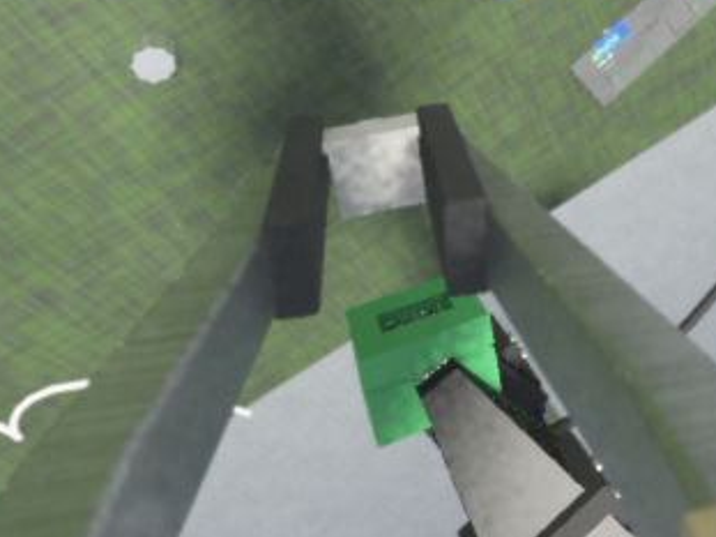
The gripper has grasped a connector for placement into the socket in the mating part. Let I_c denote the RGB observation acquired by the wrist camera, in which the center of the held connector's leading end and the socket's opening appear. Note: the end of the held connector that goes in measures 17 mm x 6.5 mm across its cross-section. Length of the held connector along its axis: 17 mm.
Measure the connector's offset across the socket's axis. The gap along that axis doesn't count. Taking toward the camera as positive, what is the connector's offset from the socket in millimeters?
10.6 mm
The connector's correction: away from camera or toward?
Away from the camera.
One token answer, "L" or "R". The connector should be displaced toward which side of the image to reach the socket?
R
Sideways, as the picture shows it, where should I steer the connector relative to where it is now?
Further right
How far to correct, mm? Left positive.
-2.2 mm
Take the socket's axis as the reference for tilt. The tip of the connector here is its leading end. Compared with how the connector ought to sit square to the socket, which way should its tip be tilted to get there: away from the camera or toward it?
Toward it
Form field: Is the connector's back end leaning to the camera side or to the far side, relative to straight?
The back end leans 4° to the camera side.
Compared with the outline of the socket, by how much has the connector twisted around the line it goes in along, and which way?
Clockwise, 11°.
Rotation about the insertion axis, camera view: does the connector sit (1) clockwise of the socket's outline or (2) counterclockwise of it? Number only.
1
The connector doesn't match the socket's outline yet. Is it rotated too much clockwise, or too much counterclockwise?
It's rotated too much clockwise.
